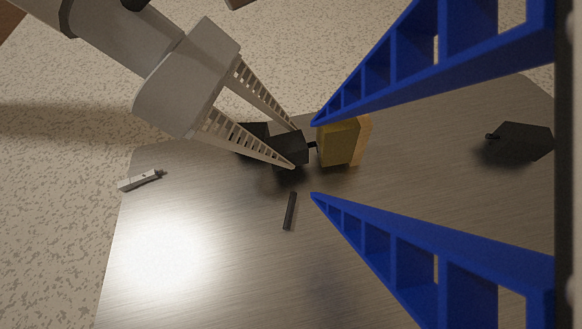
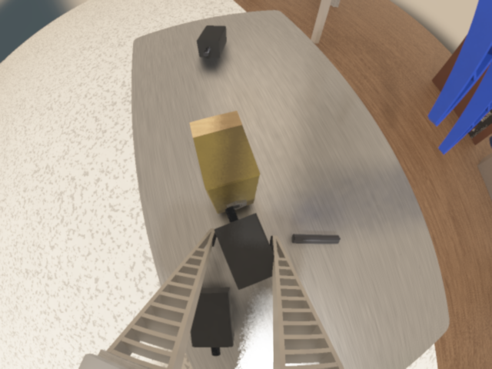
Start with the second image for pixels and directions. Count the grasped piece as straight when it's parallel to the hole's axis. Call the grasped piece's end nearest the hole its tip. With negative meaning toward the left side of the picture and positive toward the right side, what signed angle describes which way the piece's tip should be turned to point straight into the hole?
+5°
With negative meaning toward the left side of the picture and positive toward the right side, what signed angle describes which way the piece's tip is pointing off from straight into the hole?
-5°
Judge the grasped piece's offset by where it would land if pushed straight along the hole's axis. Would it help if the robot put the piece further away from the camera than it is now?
Yes
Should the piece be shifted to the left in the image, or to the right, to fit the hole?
It should be shifted to the right.
